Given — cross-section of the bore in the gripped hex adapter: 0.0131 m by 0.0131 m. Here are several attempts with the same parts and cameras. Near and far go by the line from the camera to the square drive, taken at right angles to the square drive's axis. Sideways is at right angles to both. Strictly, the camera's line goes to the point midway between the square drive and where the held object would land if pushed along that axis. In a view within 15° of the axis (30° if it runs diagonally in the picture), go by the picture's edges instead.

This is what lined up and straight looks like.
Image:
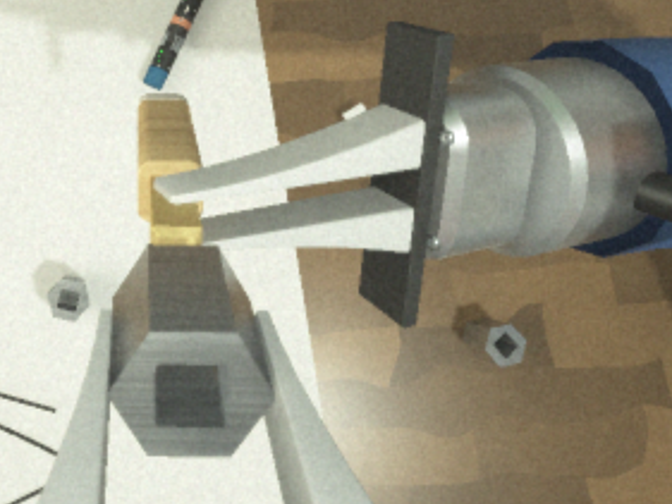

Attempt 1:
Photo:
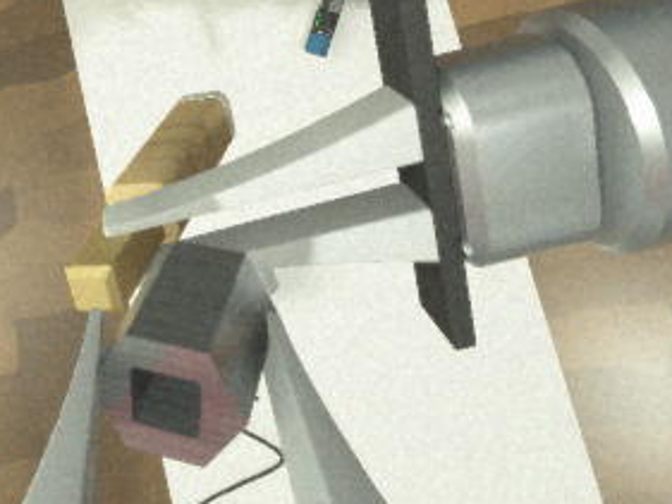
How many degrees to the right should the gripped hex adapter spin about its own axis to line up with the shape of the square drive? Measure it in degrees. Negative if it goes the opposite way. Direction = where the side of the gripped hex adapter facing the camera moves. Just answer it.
-15
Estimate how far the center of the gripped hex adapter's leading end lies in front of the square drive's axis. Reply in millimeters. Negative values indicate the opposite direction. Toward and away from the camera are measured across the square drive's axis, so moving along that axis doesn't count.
16.5
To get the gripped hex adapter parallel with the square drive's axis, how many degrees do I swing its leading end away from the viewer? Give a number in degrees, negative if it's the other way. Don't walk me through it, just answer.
0
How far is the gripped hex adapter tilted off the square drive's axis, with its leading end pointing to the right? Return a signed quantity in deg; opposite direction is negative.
0

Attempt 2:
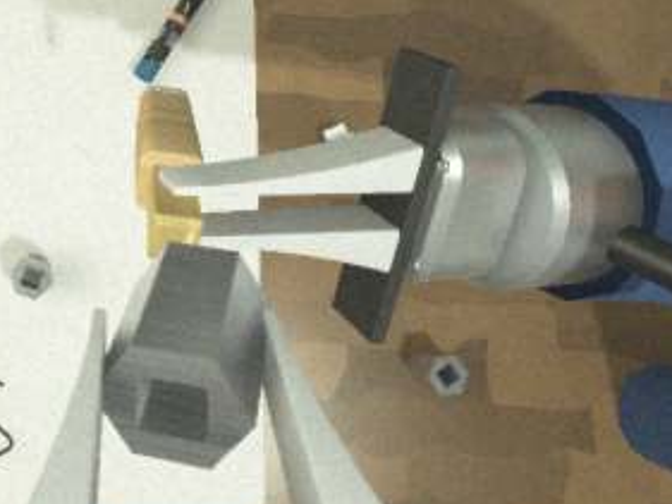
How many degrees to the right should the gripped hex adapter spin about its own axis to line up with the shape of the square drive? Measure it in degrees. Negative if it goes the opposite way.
8
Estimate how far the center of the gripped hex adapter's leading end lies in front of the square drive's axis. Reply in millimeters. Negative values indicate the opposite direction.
0.1
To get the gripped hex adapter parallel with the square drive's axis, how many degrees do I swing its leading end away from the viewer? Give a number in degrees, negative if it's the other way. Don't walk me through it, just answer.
5
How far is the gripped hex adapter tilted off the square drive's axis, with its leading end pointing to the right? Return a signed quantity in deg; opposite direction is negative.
15

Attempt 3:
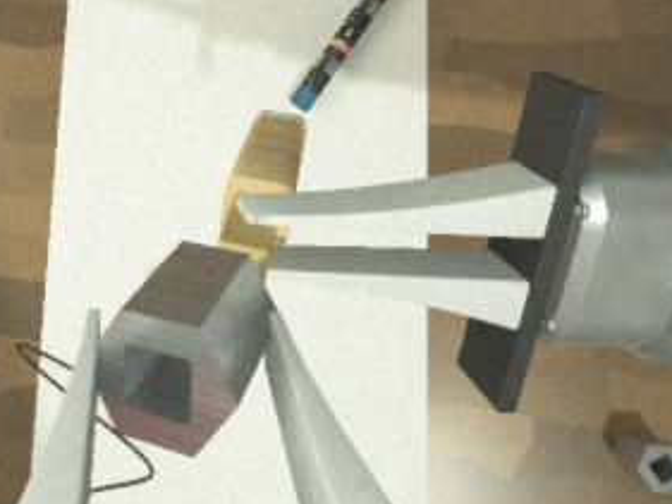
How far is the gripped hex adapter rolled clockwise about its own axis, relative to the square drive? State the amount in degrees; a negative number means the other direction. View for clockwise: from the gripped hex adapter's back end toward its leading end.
-5
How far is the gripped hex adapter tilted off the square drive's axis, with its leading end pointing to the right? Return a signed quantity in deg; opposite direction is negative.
8

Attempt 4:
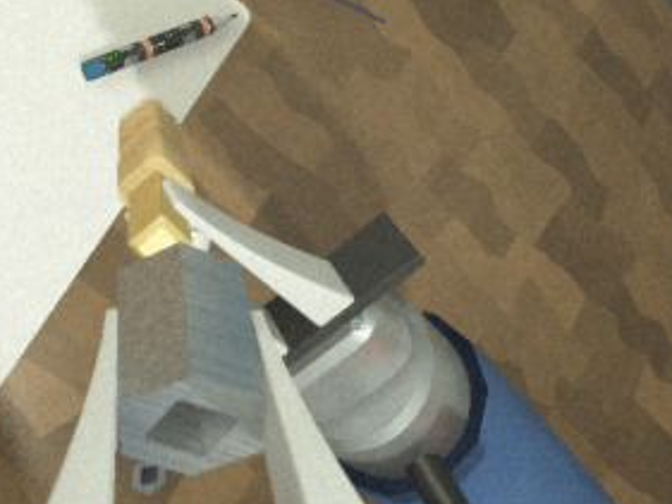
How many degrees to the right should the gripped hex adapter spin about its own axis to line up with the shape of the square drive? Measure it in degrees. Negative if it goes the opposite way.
20
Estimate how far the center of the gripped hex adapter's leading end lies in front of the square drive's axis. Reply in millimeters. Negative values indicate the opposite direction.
5.0
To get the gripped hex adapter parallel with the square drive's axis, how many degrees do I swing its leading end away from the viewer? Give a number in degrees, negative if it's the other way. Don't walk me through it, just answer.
17

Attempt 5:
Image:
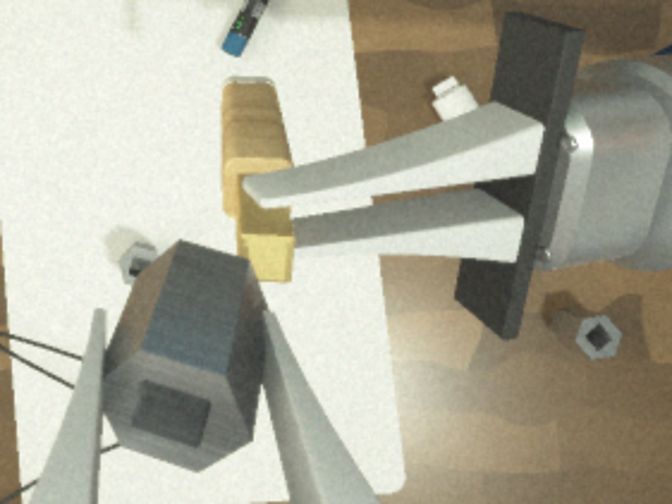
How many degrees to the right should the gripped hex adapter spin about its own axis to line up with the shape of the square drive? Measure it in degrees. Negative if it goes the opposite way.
-9
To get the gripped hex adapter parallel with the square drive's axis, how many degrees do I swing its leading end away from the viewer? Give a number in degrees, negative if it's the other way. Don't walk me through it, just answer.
6
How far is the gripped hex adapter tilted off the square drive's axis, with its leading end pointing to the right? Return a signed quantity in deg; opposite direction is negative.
10

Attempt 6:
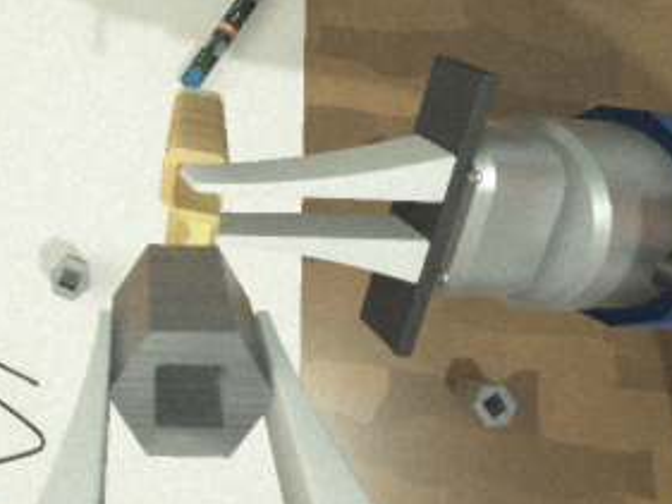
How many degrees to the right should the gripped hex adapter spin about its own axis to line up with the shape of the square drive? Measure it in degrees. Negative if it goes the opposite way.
9
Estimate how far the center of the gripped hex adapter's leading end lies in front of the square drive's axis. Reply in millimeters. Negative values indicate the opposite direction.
-1.9
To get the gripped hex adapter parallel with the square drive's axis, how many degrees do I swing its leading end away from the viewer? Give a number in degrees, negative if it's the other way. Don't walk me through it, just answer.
0
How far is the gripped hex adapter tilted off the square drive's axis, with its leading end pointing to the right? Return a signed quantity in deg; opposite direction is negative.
-5

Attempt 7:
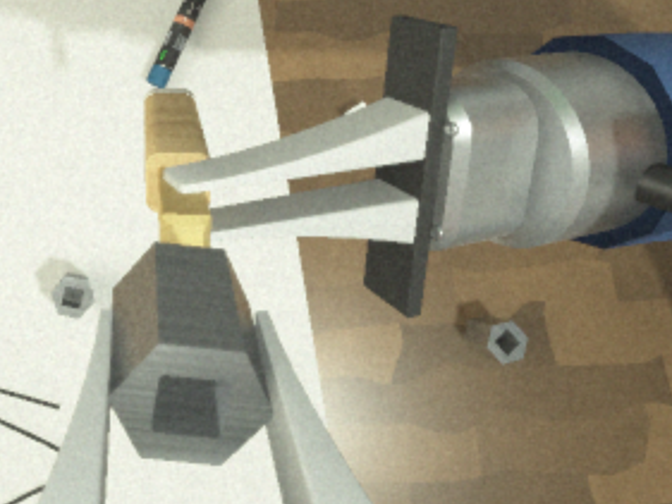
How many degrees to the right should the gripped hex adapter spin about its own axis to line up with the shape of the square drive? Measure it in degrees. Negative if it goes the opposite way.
-7
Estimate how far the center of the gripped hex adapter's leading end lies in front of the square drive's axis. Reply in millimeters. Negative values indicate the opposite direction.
-0.3
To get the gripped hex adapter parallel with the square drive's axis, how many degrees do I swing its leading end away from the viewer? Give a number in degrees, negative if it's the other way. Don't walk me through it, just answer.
5
